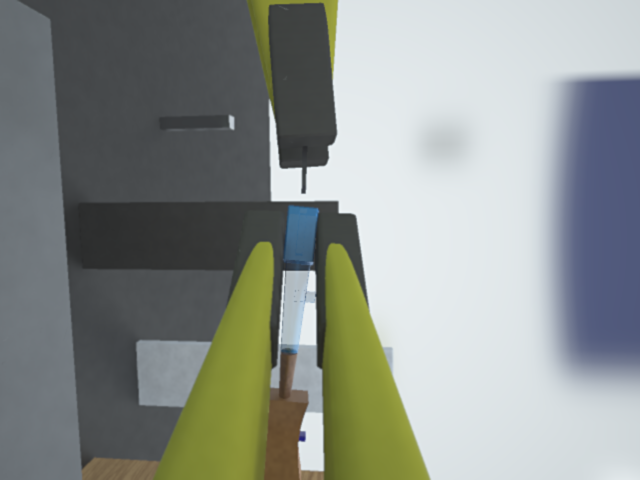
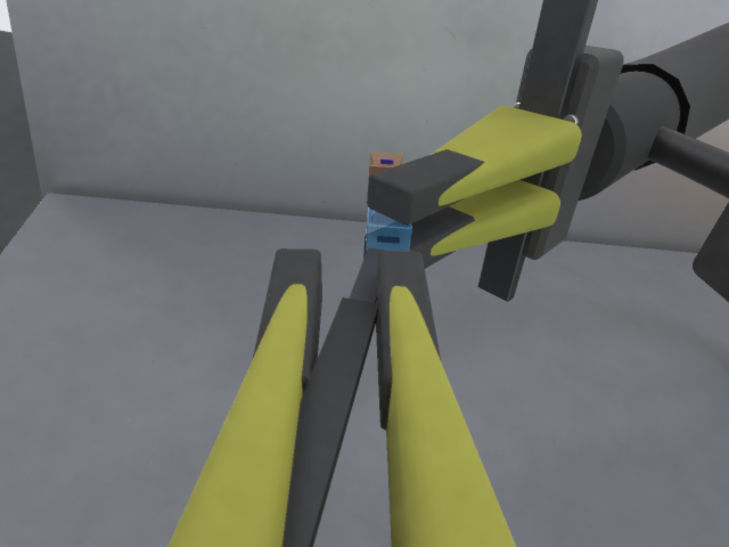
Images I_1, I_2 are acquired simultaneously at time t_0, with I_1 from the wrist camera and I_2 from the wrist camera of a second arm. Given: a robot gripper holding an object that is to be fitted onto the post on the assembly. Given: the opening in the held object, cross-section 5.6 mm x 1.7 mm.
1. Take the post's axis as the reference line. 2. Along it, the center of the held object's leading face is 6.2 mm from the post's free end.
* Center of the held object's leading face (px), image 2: [388, 239]
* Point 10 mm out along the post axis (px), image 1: [302, 227]
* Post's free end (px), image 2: [379, 251]
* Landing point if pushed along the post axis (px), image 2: [384, 252]
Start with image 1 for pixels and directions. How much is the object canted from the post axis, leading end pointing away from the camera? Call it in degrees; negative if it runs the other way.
-9
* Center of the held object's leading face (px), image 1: [303, 211]
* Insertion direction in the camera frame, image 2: [-0.19, 0.53, -0.83]
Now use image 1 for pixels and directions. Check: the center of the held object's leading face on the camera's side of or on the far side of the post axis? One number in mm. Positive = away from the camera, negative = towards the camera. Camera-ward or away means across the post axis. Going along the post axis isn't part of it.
-1
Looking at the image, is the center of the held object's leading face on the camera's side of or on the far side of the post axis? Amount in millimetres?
Camera's side, 1 mm
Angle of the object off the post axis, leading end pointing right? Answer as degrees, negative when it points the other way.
4
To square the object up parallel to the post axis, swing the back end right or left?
Right
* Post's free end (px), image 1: [303, 189]
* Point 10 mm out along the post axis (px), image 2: [385, 232]
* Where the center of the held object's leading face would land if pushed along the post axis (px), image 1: [304, 187]
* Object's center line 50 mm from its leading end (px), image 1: [281, 425]
